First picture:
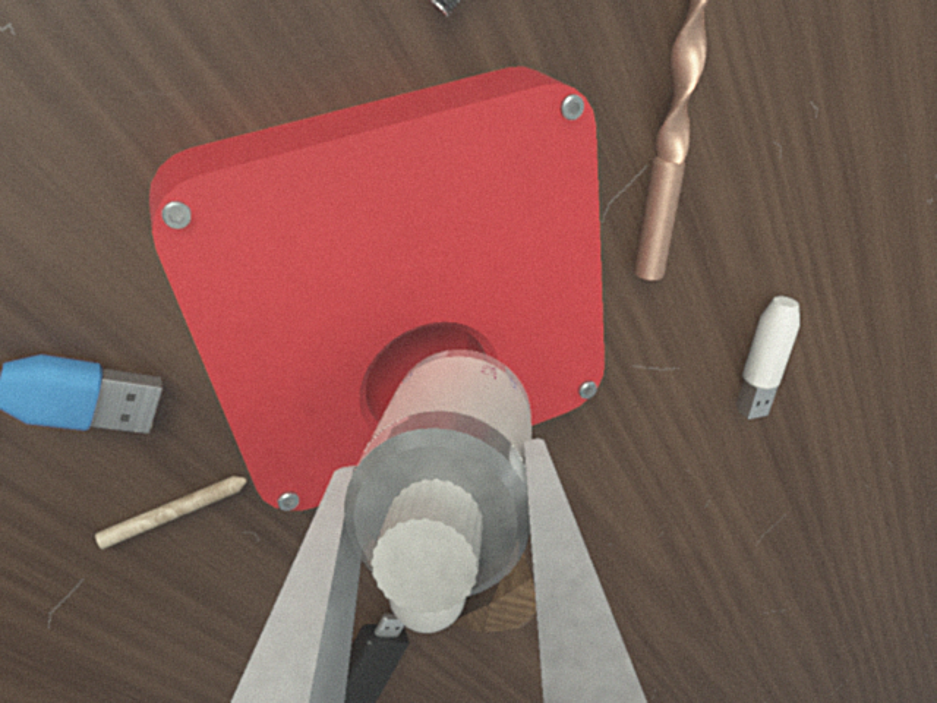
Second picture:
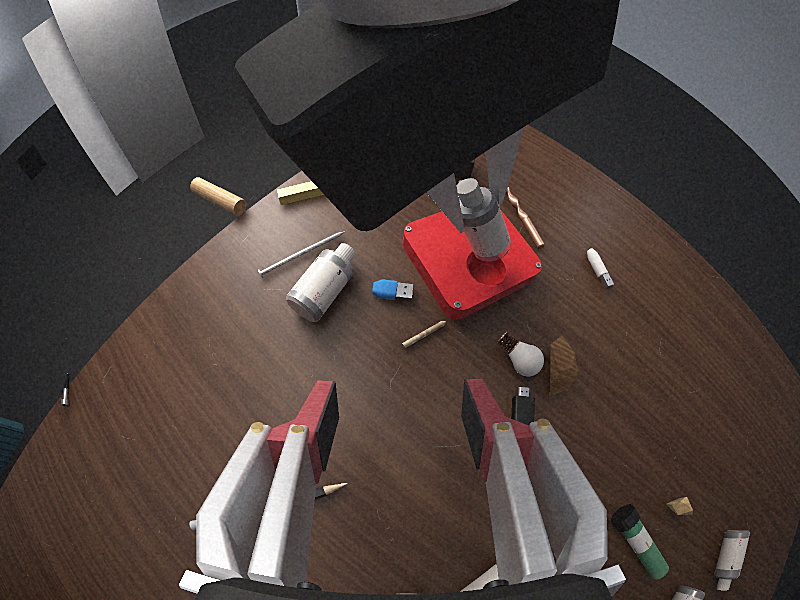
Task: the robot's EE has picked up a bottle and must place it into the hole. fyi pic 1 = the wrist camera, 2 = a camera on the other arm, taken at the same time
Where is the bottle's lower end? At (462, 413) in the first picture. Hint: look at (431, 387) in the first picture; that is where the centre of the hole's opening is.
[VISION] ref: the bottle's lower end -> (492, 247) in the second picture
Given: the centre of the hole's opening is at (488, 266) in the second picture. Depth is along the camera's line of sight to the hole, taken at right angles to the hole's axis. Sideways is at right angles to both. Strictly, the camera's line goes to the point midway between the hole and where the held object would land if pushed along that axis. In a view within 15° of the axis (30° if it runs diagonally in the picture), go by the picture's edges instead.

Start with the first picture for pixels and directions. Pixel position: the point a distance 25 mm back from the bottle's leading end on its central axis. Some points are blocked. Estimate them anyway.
(450, 461)
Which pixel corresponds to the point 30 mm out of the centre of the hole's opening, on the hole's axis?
(481, 467)
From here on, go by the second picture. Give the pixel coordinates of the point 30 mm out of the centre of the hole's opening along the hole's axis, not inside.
(499, 243)
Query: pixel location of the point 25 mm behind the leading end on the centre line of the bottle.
(483, 223)
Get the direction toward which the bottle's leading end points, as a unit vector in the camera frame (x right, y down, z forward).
[0.45, 0.51, 0.73]
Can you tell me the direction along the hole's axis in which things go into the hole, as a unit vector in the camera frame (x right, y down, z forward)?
[-0.06, 0.44, 0.90]
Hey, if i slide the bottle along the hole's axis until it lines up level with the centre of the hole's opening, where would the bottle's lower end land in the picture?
(485, 260)
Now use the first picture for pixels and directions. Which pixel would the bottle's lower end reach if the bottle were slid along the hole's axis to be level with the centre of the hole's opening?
(433, 368)
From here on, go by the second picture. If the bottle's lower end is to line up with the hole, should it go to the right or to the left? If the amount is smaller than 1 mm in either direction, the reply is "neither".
Right
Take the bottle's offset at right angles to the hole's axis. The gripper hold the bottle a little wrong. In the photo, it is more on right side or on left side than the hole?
Left side
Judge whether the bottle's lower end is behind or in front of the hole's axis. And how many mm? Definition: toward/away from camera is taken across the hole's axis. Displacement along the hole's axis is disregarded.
4 mm behind
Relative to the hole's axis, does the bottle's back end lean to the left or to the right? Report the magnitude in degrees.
29.9° left
